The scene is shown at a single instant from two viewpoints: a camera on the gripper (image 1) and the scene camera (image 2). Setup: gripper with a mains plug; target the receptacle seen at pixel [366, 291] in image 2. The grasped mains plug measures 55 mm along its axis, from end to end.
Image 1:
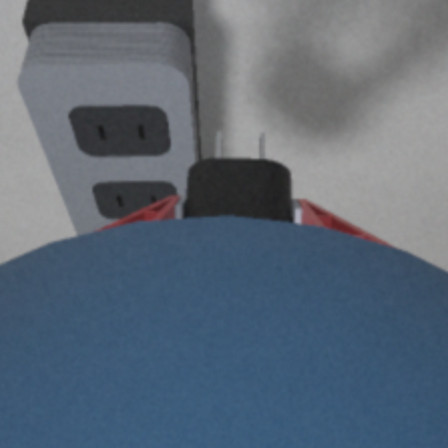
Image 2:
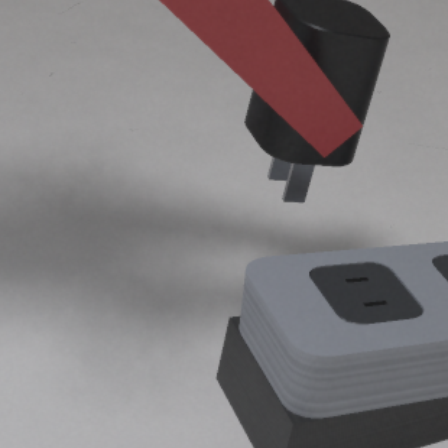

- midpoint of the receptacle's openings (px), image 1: [121, 132]

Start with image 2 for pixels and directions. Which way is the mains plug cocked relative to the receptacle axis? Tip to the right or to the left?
left

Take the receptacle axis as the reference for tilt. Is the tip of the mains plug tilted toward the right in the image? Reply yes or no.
no
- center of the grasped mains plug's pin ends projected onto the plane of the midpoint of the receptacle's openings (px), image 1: [239, 107]
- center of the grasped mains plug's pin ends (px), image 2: [285, 190]

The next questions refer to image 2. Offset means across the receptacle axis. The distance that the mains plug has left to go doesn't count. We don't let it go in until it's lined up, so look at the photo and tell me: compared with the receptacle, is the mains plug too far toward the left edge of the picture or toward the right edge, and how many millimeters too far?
Toward the left edge, 25.9 mm
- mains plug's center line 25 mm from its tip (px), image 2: [306, 113]
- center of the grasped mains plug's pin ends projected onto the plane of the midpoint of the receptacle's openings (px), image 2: [280, 228]
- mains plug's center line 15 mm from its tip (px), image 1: [239, 180]

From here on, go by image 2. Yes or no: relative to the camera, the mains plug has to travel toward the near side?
Yes
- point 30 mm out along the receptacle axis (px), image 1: [111, 208]
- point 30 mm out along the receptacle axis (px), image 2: [382, 194]
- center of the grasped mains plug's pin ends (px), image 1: [240, 137]
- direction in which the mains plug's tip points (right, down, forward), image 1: [0.02, -0.86, 0.51]

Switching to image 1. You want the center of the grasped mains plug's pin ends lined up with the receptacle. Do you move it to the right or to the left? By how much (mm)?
left, 36.8 mm
